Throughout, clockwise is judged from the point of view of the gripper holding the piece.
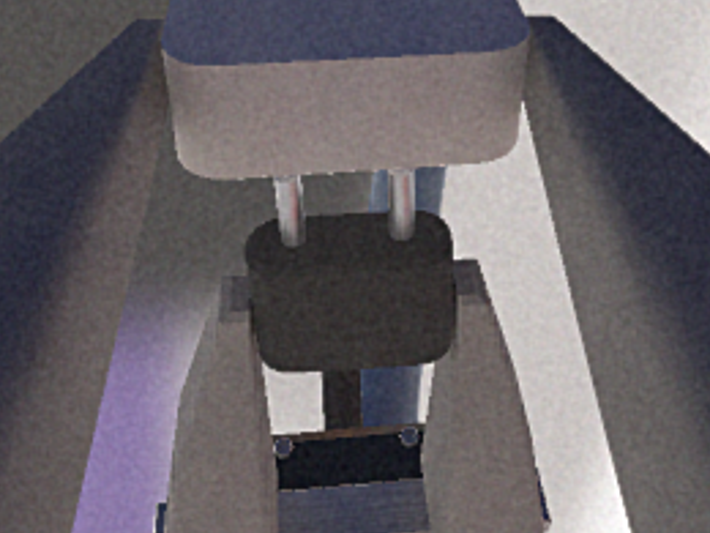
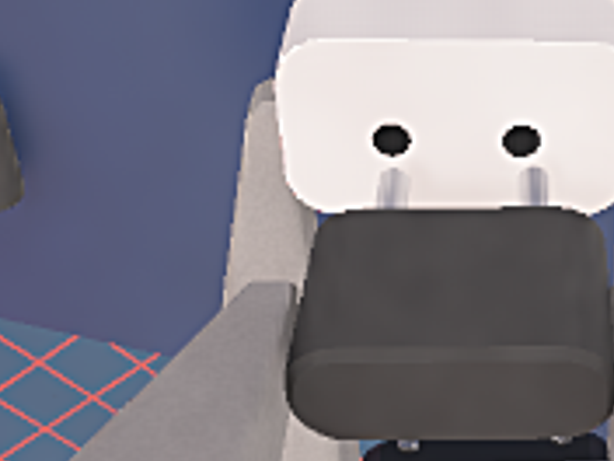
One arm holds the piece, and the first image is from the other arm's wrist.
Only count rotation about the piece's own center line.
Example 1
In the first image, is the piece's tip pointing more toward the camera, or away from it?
toward
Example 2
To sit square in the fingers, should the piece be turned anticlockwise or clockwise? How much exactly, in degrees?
clockwise, 3 degrees
